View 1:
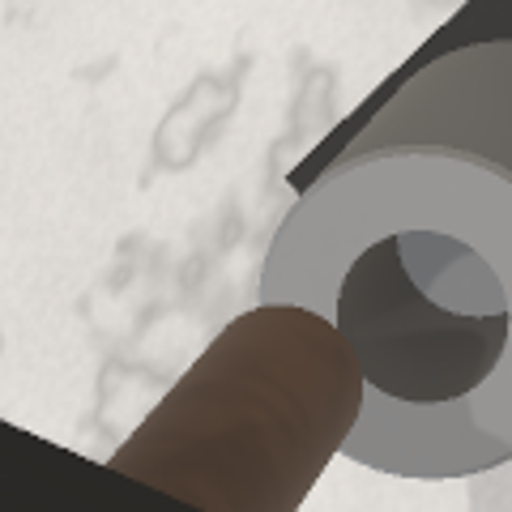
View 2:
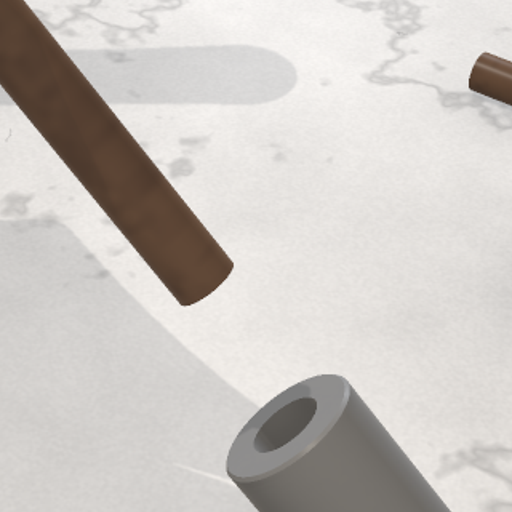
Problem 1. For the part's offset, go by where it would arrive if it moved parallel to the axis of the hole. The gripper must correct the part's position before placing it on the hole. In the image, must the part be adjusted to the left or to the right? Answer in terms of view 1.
To the right
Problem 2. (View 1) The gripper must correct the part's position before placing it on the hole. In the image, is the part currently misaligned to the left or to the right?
To the left
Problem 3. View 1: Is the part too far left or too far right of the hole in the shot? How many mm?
Left, 3 mm
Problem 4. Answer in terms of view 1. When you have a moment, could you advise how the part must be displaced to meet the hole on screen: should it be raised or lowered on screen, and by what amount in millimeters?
Lowered, 2 mm
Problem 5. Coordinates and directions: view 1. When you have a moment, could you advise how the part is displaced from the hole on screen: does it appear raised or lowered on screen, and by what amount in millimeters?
Raised, 2 mm
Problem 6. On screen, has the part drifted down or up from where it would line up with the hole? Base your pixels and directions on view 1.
Up
